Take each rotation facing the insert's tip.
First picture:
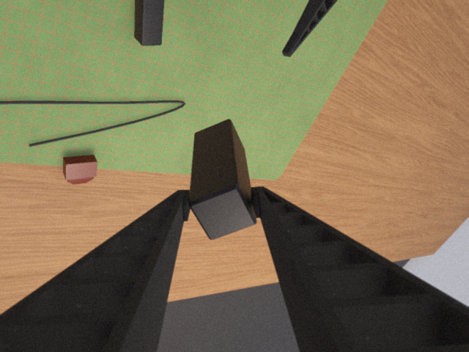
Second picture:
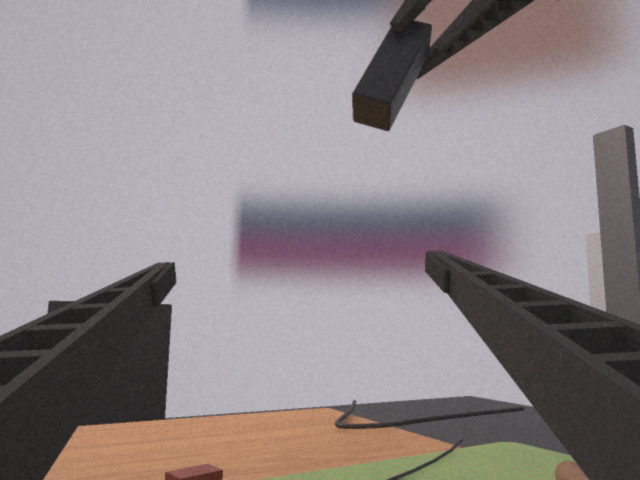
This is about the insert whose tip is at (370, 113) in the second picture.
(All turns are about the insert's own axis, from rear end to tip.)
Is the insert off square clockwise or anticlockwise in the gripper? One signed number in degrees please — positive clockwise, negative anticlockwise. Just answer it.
22

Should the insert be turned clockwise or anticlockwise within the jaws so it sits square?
anticlockwise
